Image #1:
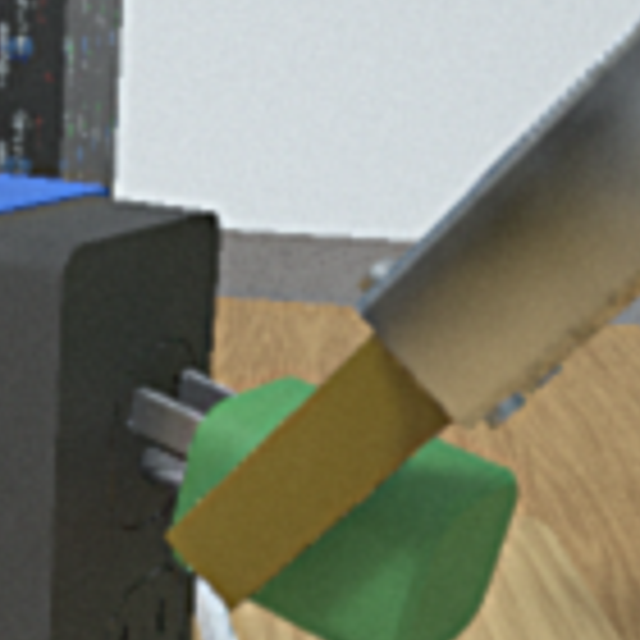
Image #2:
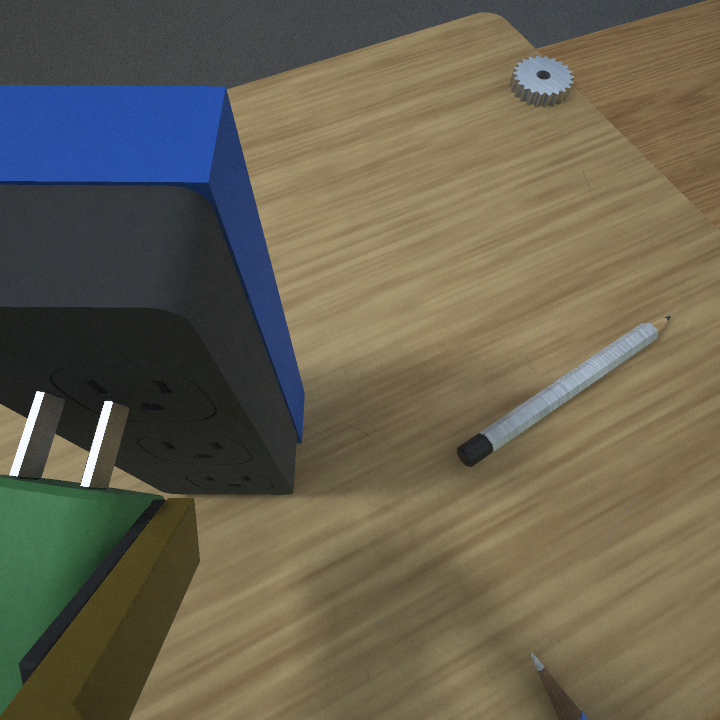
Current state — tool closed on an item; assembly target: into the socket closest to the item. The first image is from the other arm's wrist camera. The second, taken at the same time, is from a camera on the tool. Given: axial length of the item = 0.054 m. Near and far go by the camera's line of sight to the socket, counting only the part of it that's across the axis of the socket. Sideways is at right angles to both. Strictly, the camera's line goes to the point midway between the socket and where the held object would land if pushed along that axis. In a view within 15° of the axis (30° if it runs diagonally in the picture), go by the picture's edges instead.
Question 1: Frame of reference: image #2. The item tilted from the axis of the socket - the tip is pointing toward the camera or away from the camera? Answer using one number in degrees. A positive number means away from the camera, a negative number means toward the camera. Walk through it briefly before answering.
If it were straight, the item would be seen about 72° from end-on
It's seen about 84° from end-on
Its back end leans 84 - 72 = 12° away from the camera, so its tip points toward the camera
Final answer: -12

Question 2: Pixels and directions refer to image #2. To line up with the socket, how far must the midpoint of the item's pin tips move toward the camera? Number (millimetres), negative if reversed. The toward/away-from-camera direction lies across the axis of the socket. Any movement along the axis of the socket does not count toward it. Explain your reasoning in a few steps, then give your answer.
Image #2: tip at [99, 403], socket at [139, 398]
Image #1: tip at [152, 427], socket at [155, 434]
Let g be the gap along the axis, d the offset away from image #2's camera, and s the offset to the right in image #2
s ≈ -6.7 mm
In image #2 it looks 2.2 mm out along the axis: 0.94 g + 0.33 d + 0.01 s = 2.2
In image #1 it looks -0.9 mm across the axis (down is positive): 0.99 d + 0.12 s = -0.9
Solving: g = 2.4 mm, d = -0.1 mm
Final answer: -0.1

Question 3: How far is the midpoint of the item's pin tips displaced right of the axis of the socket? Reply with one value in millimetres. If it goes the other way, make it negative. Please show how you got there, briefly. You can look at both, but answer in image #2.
Tip at [99, 403], socket at [139, 398]
Gap along the axis ≈ 2.4 mm
Pushed straight in, it lands at [102, 391]
Its miss has a component of 37.3 px left
Scale that way ≈ 5.54 px/mm
Offset = 37.3 / 5.54 = 6.7 mm
Final answer: -6.7
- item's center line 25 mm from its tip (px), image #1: [285, 491]
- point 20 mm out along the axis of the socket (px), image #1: [268, 459]
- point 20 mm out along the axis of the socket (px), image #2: [118, 499]
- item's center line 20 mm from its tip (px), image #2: [68, 510]
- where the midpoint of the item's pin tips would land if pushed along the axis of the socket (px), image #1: [138, 424]

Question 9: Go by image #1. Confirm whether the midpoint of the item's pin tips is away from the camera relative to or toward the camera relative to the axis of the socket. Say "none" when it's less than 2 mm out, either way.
toward

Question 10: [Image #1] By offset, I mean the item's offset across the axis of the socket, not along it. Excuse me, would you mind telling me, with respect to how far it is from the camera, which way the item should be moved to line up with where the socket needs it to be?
Farther from the camera

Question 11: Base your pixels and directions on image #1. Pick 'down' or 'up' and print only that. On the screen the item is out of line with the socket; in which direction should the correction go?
down
